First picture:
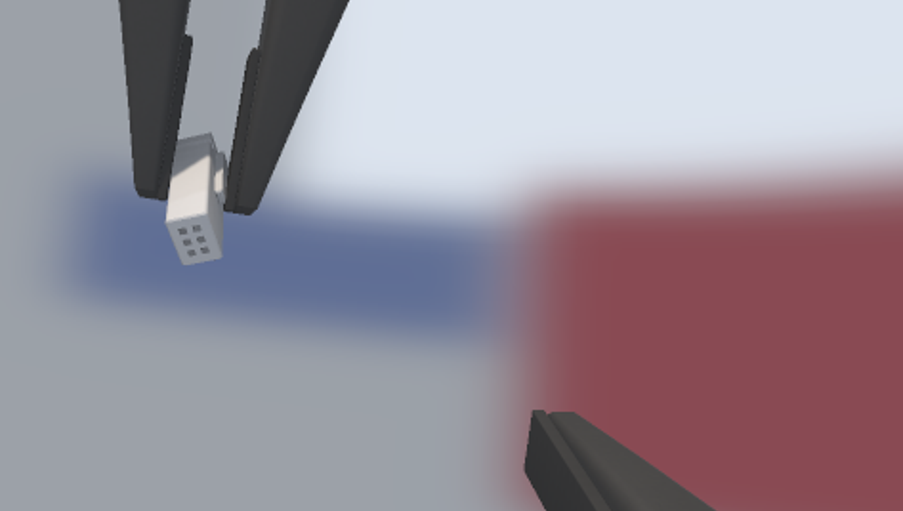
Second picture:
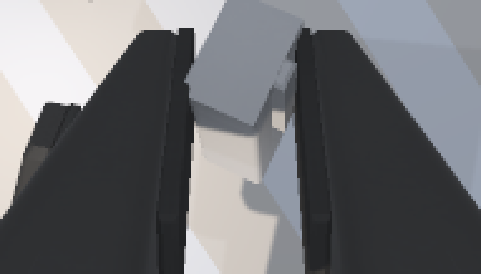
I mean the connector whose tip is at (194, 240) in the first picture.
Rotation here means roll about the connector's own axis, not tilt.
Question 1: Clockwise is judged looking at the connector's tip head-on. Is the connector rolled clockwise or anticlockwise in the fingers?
anticlockwise

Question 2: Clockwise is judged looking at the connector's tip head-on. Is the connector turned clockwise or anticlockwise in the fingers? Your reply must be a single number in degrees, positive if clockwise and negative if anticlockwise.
-25

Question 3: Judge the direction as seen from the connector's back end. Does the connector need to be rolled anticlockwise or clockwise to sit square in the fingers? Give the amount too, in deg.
anticlockwise, 25°

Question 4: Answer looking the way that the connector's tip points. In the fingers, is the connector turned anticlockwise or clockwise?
clockwise
